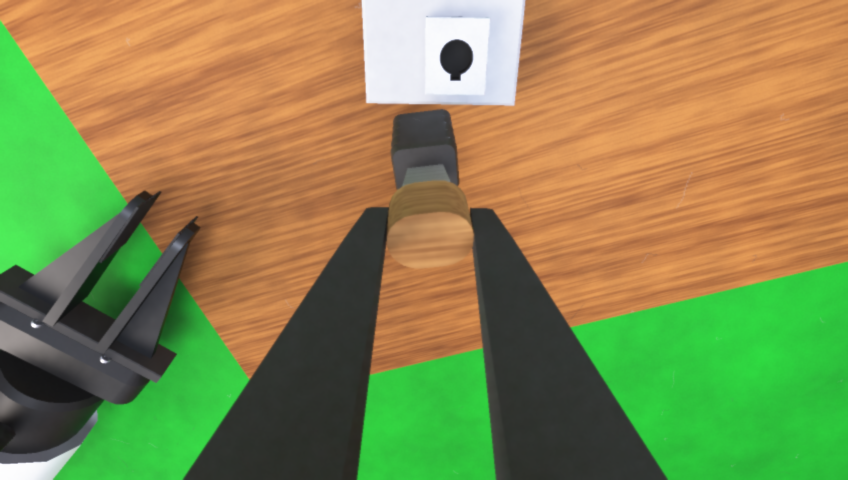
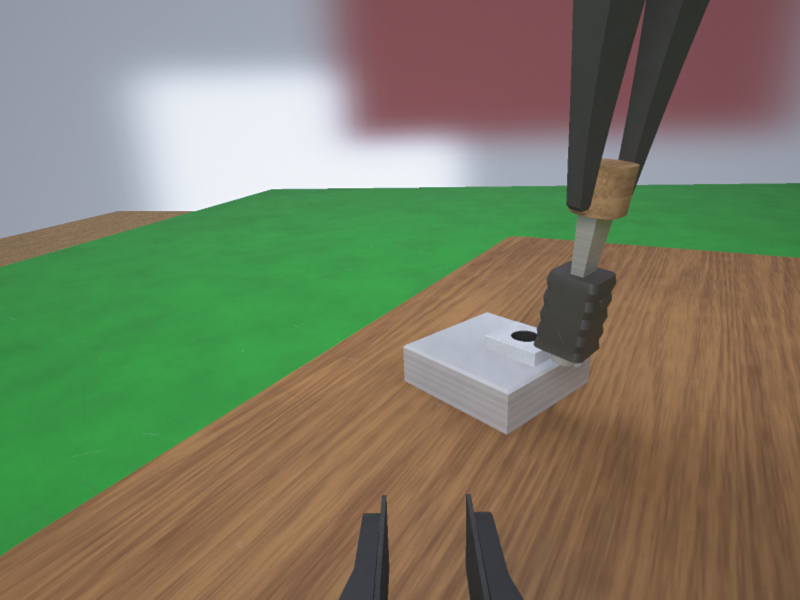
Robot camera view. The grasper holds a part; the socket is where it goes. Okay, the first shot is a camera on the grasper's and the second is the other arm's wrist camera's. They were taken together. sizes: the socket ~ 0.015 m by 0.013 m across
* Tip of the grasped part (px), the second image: [563, 360]
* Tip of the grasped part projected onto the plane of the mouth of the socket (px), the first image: [423, 128]
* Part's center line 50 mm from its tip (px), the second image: [588, 250]
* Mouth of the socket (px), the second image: [525, 336]
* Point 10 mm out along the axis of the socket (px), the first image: [457, 60]

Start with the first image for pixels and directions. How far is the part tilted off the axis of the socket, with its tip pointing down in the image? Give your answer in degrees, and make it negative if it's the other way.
-7.3

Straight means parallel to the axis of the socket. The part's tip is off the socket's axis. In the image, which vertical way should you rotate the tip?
Down
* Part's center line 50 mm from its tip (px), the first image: [426, 184]

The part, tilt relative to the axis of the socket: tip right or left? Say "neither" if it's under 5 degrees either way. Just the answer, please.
neither

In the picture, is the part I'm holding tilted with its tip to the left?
Yes
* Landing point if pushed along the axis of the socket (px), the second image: [562, 364]

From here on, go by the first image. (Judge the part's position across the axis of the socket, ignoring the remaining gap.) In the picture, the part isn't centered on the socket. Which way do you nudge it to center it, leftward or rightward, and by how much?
Rightward, 13.6 mm

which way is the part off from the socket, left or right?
left

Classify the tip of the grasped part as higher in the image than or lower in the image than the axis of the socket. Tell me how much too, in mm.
Lower, 29.4 mm

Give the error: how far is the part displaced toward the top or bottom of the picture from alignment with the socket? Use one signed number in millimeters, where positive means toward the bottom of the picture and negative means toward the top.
+29.4 mm
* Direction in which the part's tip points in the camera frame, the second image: [-0.07, 0.91, 0.40]
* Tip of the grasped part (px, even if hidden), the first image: [423, 130]
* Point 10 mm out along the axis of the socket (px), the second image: [526, 317]

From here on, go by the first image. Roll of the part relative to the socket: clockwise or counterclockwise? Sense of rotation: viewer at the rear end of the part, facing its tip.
Counterclockwise
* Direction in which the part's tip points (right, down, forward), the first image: [-0.03, -0.58, 0.81]
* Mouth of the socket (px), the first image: [456, 57]
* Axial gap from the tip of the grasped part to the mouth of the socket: 1.9 mm

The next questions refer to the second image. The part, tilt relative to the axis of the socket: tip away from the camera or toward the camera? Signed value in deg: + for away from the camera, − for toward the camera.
2.0

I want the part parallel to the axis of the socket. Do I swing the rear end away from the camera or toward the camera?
Away
